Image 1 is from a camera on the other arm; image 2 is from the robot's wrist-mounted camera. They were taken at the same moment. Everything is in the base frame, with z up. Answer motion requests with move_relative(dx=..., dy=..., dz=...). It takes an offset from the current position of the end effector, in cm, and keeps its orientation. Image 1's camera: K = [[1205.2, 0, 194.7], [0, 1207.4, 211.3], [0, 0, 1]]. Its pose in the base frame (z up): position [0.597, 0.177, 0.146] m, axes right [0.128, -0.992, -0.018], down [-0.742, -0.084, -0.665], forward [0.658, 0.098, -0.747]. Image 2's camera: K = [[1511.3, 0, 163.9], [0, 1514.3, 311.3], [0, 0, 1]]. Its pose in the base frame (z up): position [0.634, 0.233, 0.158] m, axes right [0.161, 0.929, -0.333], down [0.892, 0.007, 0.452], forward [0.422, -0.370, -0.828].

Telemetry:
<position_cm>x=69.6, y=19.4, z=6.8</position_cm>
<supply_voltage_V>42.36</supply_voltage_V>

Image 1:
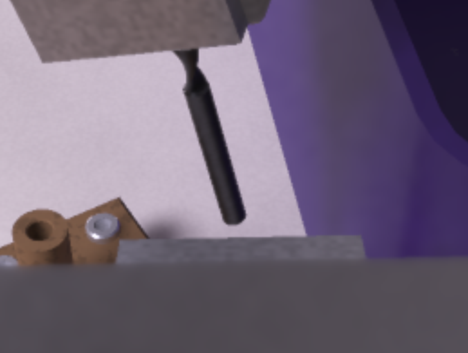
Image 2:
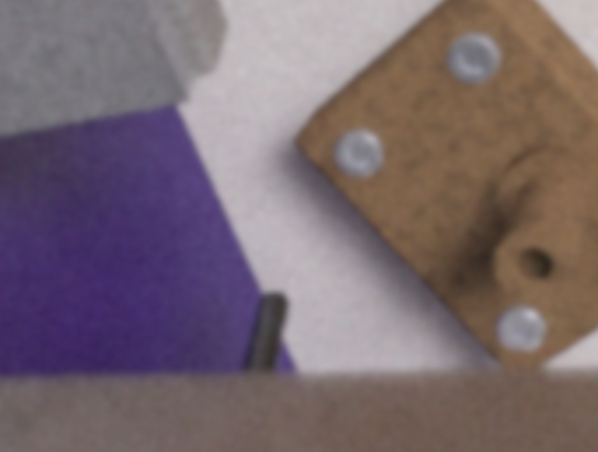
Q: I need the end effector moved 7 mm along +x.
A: move_relative(dx=0.7, dy=0.0, dz=0.0)
